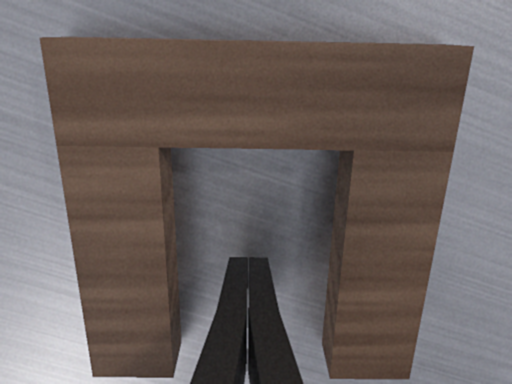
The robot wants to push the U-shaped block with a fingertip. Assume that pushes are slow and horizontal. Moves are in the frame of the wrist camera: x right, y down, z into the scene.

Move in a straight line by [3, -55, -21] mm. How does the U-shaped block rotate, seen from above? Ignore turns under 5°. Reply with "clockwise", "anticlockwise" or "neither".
neither

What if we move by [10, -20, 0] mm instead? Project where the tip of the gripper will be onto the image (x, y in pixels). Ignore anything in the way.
[287, 211]

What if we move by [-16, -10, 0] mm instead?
[186, 251]
